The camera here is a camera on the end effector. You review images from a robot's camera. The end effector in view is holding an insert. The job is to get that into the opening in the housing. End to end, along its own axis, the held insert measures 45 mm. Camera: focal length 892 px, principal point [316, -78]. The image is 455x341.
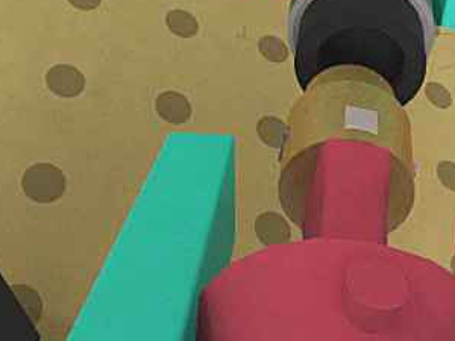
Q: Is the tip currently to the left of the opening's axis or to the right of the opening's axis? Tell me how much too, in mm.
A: Left, 1 mm
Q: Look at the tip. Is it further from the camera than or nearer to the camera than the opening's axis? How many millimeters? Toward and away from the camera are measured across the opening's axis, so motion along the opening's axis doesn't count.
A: Further, 2 mm
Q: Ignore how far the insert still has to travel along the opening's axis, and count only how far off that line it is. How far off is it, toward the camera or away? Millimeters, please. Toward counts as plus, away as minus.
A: -2 mm
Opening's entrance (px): [360, 65]
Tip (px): [349, 100]
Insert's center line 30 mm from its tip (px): [342, 308]
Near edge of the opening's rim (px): [361, 26]
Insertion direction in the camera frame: [0.05, -0.43, 0.90]
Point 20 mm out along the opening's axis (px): [358, 176]
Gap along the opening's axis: 5 mm
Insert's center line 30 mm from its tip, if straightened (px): [342, 306]
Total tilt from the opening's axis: 1 deg
